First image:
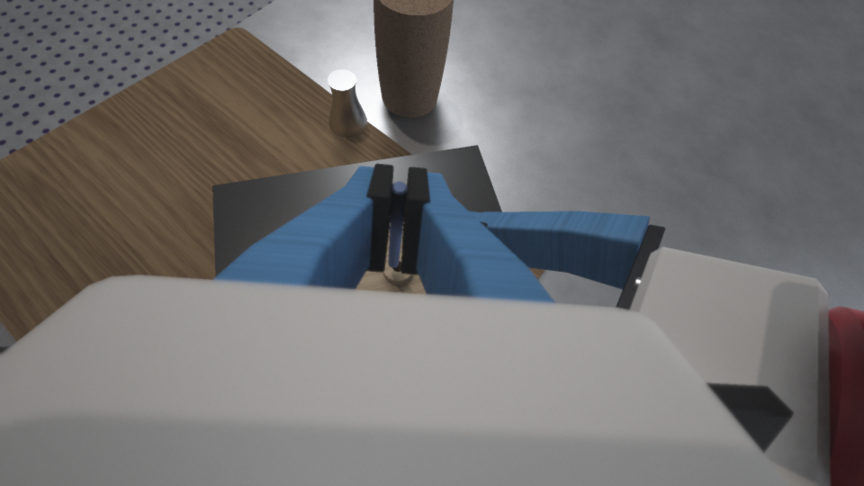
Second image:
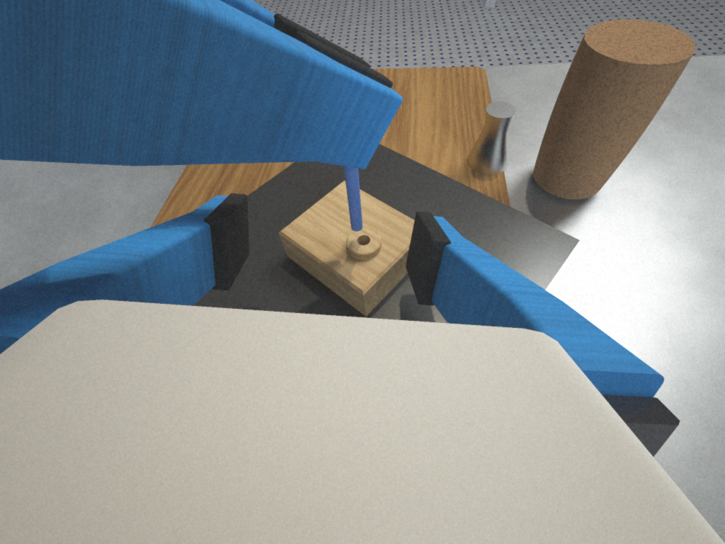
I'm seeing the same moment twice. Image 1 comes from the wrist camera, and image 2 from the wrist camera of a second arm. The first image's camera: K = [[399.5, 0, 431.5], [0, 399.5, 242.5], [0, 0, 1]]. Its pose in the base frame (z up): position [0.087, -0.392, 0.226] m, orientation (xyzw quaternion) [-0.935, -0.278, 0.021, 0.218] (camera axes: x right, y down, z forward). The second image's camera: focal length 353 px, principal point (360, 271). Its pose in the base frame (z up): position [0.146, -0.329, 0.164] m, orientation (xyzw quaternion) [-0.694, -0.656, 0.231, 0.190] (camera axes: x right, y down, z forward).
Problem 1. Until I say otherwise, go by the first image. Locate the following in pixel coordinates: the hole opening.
(398, 266)
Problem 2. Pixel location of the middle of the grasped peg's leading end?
(393, 263)
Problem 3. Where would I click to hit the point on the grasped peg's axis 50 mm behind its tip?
(397, 210)
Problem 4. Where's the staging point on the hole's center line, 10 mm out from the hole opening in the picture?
(398, 258)
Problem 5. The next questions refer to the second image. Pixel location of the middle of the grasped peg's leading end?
(356, 227)
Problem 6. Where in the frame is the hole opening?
(363, 240)
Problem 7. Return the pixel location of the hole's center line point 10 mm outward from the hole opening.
(362, 224)
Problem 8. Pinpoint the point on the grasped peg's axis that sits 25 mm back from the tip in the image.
(352, 182)
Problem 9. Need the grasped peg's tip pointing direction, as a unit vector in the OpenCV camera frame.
[0.06, 0.54, 0.84]
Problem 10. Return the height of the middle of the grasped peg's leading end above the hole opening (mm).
7.0 mm
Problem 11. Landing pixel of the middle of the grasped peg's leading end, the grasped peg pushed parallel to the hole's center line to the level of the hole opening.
(358, 238)
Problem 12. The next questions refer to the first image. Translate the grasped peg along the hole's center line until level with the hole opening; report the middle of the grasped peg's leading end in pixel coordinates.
(393, 268)
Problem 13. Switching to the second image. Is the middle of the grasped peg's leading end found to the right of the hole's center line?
No
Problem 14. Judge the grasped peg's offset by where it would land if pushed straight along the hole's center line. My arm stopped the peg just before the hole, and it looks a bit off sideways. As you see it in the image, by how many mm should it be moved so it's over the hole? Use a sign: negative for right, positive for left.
-2.2 mm
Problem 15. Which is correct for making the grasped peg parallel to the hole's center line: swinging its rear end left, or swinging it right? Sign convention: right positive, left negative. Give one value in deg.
-1
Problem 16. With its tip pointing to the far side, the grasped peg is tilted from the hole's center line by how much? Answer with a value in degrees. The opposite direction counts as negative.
+2
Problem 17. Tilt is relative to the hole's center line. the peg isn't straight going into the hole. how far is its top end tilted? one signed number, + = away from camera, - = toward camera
-2°
